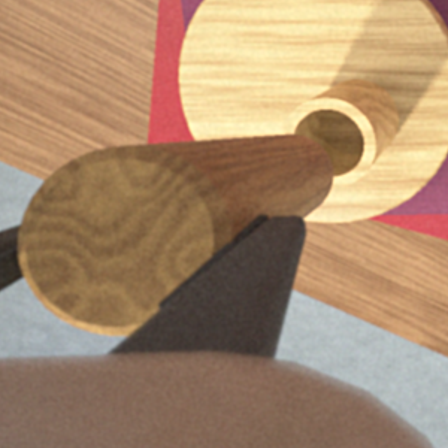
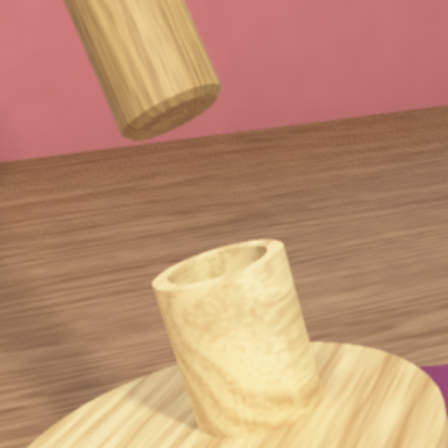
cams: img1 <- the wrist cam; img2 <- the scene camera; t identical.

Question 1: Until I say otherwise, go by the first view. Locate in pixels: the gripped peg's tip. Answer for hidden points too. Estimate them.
(290, 175)
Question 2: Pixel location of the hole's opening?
(328, 143)
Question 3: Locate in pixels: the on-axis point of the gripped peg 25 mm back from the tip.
(275, 181)
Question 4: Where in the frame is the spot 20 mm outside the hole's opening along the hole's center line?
(312, 156)
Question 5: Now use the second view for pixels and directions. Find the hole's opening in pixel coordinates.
(216, 264)
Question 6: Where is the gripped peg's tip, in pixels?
(173, 118)
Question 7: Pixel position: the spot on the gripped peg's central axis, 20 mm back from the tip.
(144, 51)
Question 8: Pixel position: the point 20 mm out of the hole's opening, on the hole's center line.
(196, 198)
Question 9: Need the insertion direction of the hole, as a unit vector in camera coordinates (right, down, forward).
[0.33, 0.90, 0.29]
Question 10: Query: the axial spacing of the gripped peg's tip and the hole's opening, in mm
43 mm
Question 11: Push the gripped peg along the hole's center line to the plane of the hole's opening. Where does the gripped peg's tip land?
(216, 264)
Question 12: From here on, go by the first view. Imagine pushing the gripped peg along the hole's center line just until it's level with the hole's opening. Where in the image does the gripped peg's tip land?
(328, 143)
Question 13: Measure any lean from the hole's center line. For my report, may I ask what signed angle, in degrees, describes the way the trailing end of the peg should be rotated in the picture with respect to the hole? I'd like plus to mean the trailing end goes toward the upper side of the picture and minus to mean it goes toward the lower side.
-13°
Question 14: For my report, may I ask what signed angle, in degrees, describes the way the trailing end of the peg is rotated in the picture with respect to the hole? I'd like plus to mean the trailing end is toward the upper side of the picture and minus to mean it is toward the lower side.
+13°
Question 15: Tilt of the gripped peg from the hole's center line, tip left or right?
Left
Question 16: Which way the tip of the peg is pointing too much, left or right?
It points too much to the left.
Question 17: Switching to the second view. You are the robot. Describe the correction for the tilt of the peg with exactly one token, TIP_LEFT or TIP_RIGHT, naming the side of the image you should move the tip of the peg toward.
TIP_LEFT
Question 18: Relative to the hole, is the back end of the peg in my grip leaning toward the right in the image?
No
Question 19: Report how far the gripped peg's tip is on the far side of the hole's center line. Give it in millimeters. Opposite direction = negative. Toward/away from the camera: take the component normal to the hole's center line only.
0
